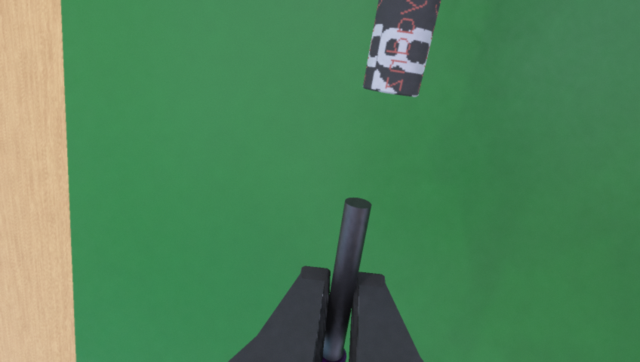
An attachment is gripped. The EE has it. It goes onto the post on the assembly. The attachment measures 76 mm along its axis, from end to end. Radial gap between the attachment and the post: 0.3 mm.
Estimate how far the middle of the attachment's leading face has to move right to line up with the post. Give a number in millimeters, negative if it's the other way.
-2.4
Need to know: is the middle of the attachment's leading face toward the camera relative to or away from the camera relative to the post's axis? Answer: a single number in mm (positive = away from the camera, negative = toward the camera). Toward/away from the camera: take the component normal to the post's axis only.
-2.7
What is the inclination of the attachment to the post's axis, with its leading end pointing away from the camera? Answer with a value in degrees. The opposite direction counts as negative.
0
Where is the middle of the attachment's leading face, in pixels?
(389, 92)
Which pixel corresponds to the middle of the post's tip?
(358, 202)
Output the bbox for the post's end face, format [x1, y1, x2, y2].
[344, 197, 371, 208]
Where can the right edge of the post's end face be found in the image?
(371, 205)
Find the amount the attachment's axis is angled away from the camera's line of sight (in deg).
87 degrees
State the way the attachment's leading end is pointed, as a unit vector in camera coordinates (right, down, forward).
[-0.14, 0.93, 0.34]
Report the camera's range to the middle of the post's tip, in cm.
7.7 cm
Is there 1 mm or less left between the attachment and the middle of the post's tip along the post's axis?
No
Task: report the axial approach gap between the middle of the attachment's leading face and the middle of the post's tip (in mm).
26.1 mm
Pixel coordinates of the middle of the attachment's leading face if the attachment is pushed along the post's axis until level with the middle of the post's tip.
(367, 209)
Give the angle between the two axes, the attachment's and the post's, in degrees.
1 degree
